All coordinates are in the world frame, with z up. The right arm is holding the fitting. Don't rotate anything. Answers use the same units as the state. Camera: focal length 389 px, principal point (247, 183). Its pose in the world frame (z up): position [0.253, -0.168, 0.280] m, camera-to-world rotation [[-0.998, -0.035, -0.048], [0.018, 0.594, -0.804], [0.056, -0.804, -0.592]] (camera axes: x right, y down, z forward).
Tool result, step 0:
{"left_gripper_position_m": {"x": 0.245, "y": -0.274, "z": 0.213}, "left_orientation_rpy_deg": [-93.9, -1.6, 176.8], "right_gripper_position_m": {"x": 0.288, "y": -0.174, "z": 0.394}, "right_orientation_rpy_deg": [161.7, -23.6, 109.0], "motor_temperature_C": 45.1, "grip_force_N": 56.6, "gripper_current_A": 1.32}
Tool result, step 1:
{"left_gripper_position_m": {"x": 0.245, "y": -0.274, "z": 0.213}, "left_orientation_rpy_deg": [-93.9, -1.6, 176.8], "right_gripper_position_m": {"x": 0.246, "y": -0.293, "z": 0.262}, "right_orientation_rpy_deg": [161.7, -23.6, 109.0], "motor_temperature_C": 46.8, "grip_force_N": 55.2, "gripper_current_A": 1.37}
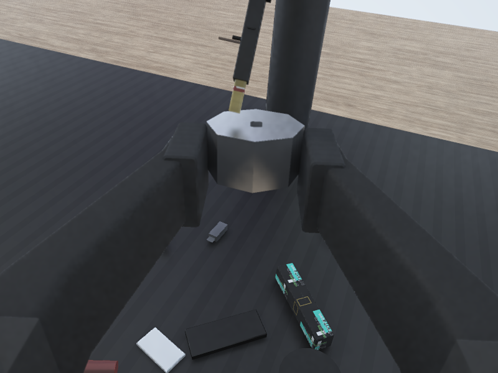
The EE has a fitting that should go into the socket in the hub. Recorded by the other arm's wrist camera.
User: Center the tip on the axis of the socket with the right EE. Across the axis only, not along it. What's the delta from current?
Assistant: {"x": -0.007, "y": 0.000, "z": 0.000}
